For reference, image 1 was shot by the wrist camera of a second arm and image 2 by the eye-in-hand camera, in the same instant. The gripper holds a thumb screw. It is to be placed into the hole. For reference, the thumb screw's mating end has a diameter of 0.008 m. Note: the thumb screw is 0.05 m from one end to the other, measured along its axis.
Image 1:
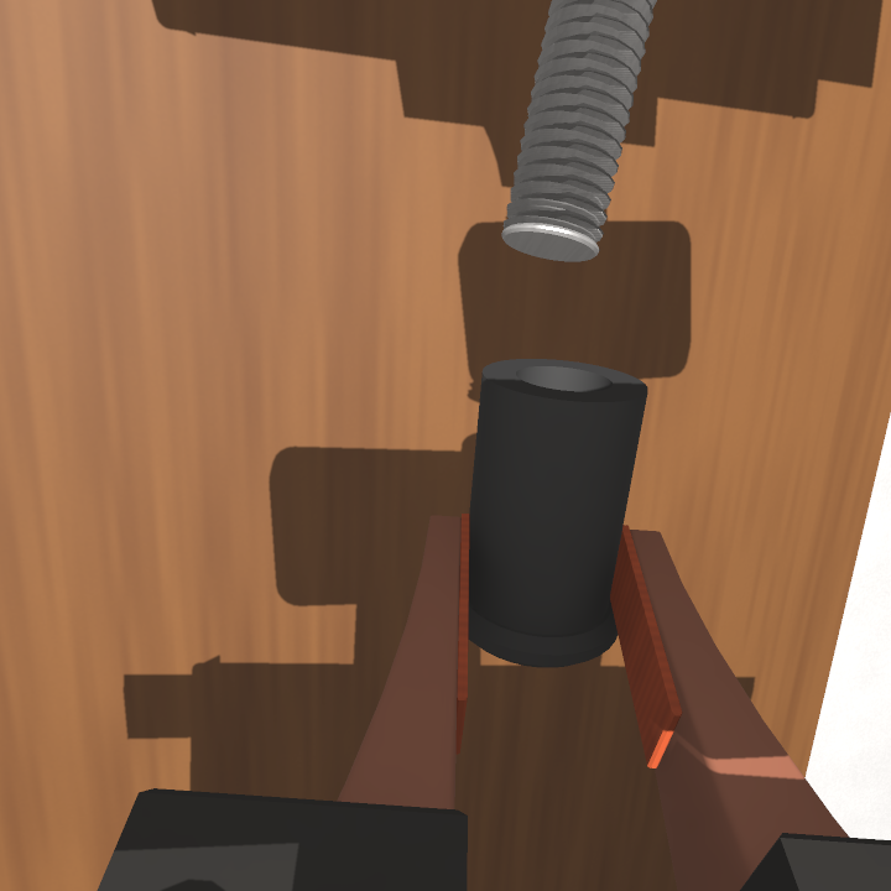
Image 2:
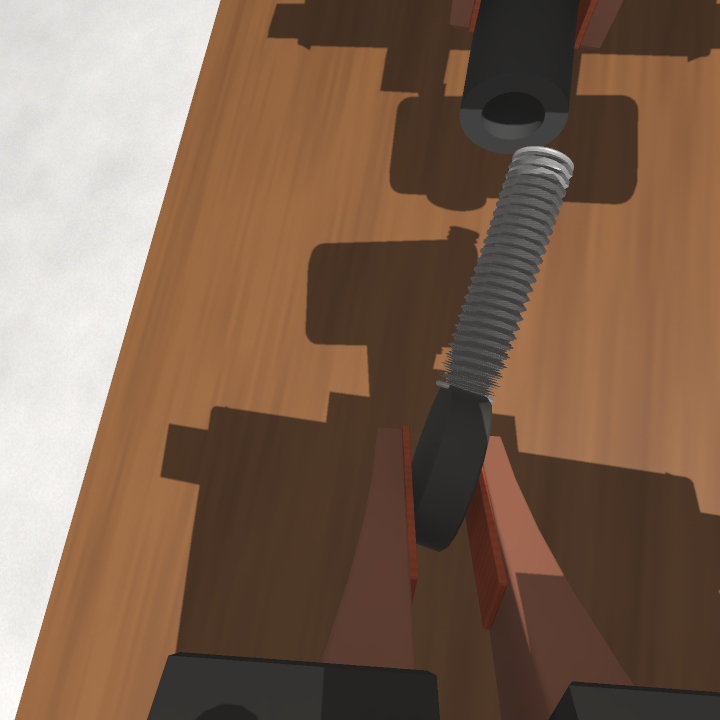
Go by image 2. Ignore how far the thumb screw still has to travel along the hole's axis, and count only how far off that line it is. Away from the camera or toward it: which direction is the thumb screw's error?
Toward the camera.

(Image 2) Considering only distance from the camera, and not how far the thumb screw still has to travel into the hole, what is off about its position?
It is too close to the camera

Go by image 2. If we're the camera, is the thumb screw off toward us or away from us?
toward us

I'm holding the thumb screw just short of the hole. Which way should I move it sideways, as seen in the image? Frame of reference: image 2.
Left.

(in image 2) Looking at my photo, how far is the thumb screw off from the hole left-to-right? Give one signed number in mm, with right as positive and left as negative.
+5 mm

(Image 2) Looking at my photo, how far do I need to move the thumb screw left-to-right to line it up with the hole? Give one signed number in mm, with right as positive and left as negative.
-5 mm

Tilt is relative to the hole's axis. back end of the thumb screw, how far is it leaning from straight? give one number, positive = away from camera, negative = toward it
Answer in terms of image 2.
+15°

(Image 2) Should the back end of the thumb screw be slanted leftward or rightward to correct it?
It should be slanted rightward.
